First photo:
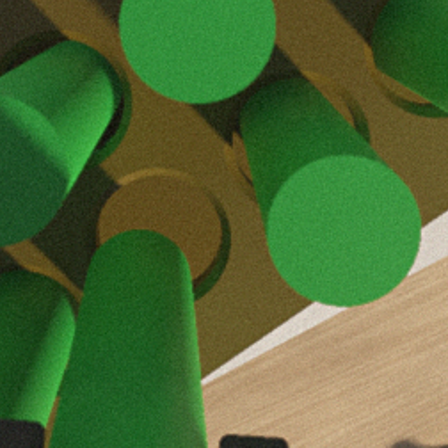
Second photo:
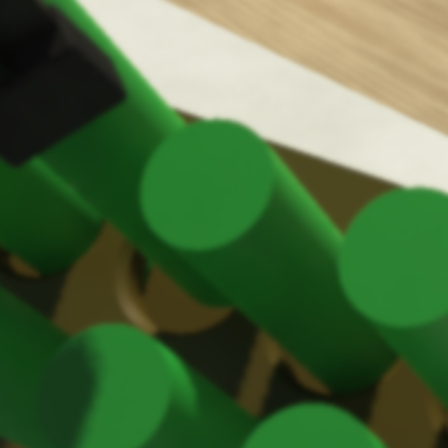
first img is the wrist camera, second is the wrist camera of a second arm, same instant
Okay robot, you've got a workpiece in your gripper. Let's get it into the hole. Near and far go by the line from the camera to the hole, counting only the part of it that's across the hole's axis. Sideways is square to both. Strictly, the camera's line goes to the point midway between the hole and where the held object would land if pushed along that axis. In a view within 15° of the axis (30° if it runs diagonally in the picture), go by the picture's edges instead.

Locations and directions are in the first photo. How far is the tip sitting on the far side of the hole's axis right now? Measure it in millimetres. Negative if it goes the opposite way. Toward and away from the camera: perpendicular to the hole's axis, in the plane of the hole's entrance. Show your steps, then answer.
The first photo: tip at (139, 279), hole at (158, 240)
The second photo: tip at (228, 257), hole at (186, 265)
Let g be the gap along the axis, d the offset away from the first photo's camera, and s the offset to the right in the first photo
s ≈ -2.3 mm
In the first photo it looks 7.5 mm out along the axis: 0.29 g + 0.96 d + 0.02 s = 7.5
In the second photo it looks -4.4 mm out along the axis: 0.53 g - 0.38 d + 0.76 s = -4.4
Solving: g = 0.5 mm, d = 7.7 mm
=> +7.7
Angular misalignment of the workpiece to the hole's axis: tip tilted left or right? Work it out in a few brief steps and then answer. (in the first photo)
Tip at (139, 279)
50 mm back along its center line: (131, 406)
If it were straight, that would be at (114, 405)
The difference has a component of 16.5 px right
At about 7.58 px/mm, that's 16.5 / 7.58 = 2.2 mm
Its tail end leans asin(2.2 / 50) = 3° that way, so its tip points left
=> Left
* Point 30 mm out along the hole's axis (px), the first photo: (149, 297)
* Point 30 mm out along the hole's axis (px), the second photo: (108, 195)
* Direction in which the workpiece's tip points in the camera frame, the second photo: [0.27, 0.30, 0.91]
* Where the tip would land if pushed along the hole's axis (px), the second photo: (229, 258)
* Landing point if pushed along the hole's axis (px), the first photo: (139, 278)
